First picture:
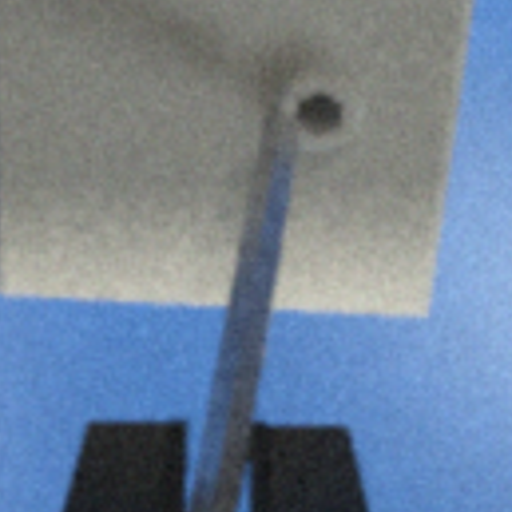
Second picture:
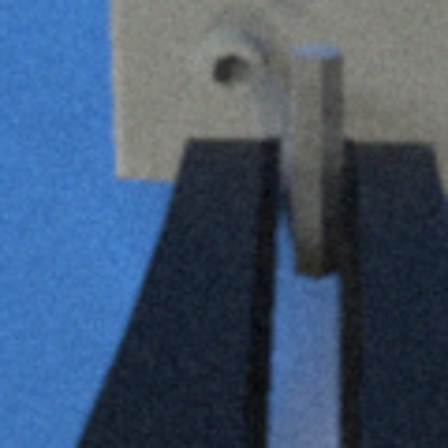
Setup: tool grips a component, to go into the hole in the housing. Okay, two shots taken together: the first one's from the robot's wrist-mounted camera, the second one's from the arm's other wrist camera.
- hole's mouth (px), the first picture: (319, 114)
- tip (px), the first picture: (283, 125)
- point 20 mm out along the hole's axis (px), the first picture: (332, 242)
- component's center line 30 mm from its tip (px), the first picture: (225, 445)
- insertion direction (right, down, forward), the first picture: [0.01, -0.53, 0.85]
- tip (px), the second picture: (261, 80)
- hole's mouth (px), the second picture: (231, 71)
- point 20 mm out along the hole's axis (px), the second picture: (217, 211)
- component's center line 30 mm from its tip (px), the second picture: (301, 199)
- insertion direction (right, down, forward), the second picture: [0.01, -0.53, 0.85]
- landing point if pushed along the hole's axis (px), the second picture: (262, 69)
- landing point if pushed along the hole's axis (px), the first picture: (282, 116)
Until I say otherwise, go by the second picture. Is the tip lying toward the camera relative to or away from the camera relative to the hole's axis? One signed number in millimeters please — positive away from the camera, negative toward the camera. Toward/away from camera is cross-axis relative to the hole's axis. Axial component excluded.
-0.5
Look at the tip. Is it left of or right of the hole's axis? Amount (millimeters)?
right, 2.9 mm
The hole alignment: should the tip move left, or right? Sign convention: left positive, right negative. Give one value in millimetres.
2.9
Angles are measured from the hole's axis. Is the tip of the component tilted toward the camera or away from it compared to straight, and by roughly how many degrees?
Away from the camera, 19°
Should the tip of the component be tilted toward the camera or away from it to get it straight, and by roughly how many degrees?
Toward the camera, 19°
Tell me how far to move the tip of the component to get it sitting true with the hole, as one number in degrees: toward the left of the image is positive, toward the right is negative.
-6°
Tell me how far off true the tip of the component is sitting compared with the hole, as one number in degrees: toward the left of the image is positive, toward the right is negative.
6°
